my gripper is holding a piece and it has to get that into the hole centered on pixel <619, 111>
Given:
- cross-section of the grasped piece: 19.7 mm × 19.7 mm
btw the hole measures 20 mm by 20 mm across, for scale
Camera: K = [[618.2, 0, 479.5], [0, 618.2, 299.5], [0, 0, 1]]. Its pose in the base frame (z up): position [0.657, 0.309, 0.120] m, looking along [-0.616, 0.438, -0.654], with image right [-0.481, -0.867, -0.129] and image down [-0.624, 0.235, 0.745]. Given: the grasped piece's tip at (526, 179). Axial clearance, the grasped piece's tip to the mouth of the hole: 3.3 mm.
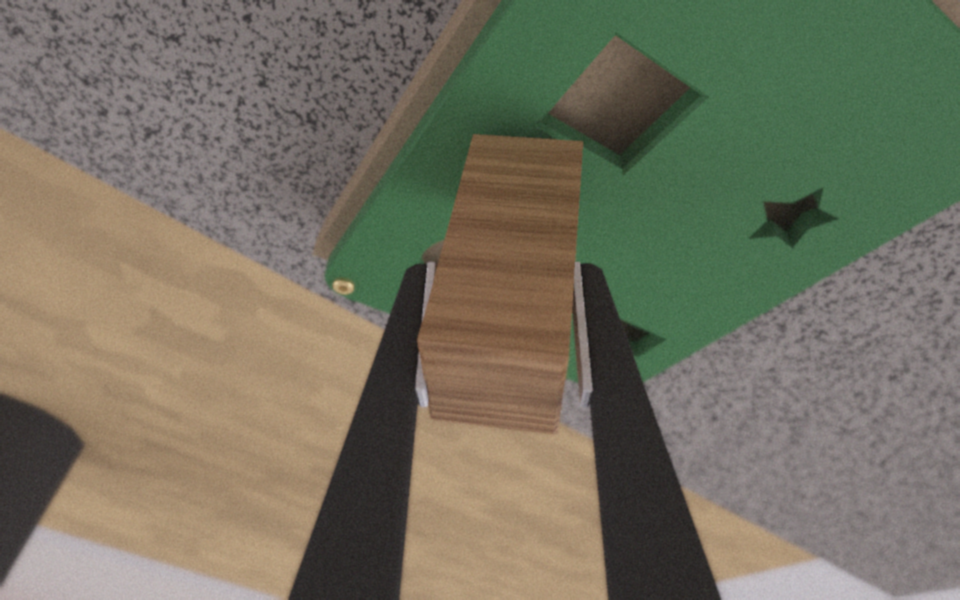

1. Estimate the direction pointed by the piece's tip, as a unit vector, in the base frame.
[-0.01, -0.02, -1.00]
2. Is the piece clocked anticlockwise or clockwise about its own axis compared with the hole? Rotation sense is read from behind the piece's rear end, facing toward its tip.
anticlockwise
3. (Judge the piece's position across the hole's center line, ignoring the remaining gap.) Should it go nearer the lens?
Yes
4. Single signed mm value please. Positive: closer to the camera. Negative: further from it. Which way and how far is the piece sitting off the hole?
-9.9
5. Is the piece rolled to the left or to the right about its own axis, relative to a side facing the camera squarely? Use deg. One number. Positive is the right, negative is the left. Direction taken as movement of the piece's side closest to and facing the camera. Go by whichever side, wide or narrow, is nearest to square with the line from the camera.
-5
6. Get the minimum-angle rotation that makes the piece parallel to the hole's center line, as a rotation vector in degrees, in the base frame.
[4, -7, 0]
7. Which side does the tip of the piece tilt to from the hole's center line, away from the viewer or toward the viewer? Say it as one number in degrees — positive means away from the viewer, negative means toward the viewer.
5
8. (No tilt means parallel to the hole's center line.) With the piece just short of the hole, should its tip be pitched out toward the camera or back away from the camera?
Out toward the camera
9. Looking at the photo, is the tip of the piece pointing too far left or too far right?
It's pointing too far right.
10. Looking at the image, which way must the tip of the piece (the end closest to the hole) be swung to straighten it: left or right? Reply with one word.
left
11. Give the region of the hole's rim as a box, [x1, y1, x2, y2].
[540, 38, 702, 171]
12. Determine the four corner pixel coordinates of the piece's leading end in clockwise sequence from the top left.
(478, 135), (578, 142), (570, 219), (480, 212)
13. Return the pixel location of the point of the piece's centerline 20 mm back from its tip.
(514, 252)
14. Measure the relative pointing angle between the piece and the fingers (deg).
8
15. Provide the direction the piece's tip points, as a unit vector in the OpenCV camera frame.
[0.15, -0.74, 0.65]
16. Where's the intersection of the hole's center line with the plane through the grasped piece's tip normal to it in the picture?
(621, 123)
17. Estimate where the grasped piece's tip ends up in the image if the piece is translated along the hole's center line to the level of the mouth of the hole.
(525, 168)
